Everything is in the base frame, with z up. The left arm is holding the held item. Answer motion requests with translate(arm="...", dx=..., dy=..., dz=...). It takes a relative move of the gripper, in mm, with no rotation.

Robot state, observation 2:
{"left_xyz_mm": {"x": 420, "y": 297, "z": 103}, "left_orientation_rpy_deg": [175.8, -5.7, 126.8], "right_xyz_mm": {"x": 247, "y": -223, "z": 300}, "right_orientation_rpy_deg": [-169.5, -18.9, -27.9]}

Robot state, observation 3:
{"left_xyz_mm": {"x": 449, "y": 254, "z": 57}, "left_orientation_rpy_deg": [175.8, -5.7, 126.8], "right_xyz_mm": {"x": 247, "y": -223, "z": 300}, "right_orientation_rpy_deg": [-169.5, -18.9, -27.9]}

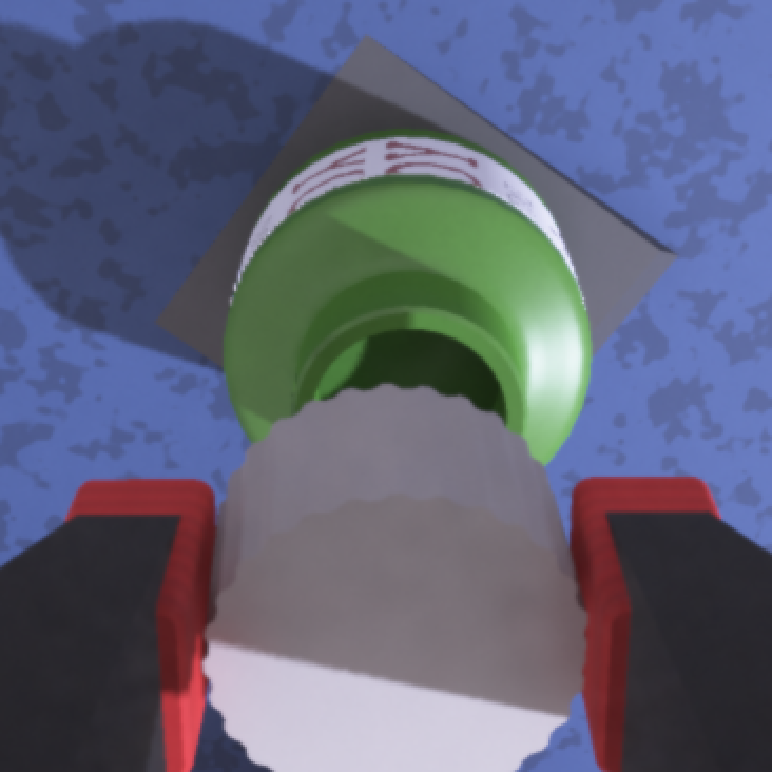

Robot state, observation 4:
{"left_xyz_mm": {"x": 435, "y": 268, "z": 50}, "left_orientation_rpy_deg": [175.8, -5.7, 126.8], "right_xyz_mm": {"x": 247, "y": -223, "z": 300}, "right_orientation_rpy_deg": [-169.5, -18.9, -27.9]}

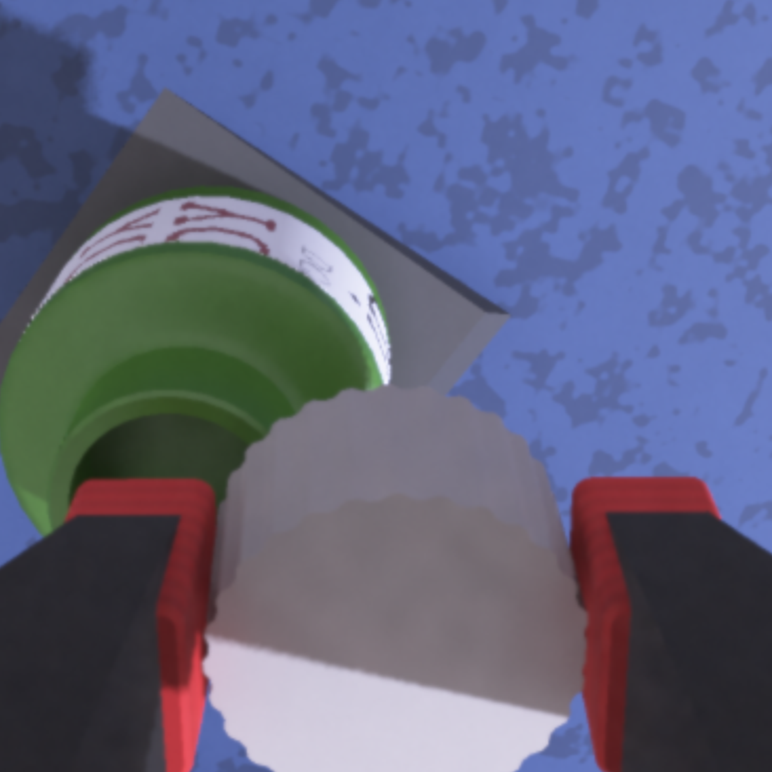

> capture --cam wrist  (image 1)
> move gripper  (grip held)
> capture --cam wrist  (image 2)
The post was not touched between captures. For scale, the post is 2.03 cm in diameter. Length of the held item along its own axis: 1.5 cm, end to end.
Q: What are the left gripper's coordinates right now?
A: {"x": 435, "y": 268, "z": 50}
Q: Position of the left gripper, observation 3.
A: {"x": 449, "y": 254, "z": 57}
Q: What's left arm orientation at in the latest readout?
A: [175.8, -5.7, 126.8]
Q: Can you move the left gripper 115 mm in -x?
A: translate(arm="left", dx=-115, dy=0, dz=0)
